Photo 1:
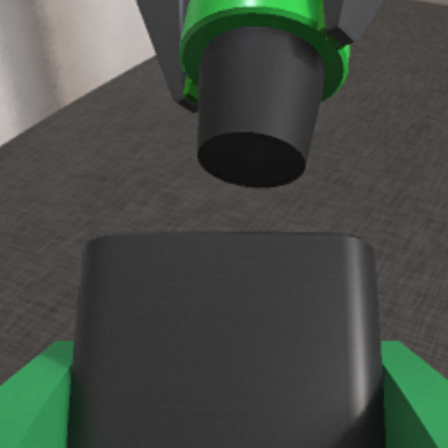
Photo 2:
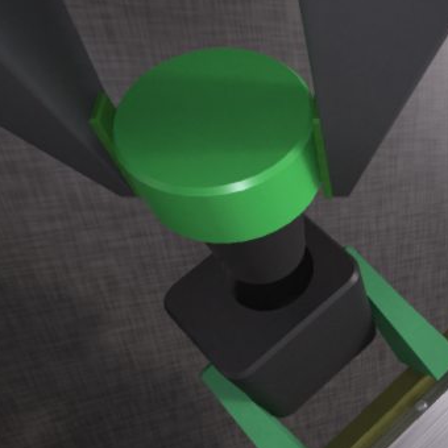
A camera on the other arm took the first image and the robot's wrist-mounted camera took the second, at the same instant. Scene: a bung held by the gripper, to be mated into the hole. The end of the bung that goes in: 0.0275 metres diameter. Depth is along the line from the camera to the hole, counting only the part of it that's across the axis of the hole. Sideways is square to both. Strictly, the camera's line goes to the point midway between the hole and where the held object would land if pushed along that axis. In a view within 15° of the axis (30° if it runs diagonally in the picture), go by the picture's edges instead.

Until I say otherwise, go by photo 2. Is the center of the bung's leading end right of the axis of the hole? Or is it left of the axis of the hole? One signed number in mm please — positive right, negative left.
1.5
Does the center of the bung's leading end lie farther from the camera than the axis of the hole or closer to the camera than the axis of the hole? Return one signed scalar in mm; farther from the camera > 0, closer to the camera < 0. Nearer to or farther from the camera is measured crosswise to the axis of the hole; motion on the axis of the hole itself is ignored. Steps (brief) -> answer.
Photo 2: leading end at (262, 247), hole at (270, 271)
Photo 1: leading end at (251, 161), hole at (253, 278)
Let g be the gap along the axis, d the offset away from photo 2's camera, and s the offset to the right in photo 2
s ≈ 1.5 mm
In photo 2 it looks 6.1 mm out along the axis: 0.61 g + 0.79 d - 0.01 s = 6.1
In photo 1 it looks 24.4 mm out along the axis: 0.92 g - 0.39 d + 0.08 s = 24.4
Solving: g = 22.4 mm, d = -9.5 mm
So: -9.5
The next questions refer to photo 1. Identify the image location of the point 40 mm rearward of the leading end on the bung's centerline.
(268, 20)
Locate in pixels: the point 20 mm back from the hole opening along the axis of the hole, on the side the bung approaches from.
(253, 195)
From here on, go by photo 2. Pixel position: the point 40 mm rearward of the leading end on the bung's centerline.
(212, 113)
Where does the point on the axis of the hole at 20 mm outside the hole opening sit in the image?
(246, 231)
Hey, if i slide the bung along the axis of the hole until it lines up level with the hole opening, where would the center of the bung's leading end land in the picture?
(287, 290)
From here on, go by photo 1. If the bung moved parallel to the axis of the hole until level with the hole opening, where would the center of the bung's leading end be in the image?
(251, 258)
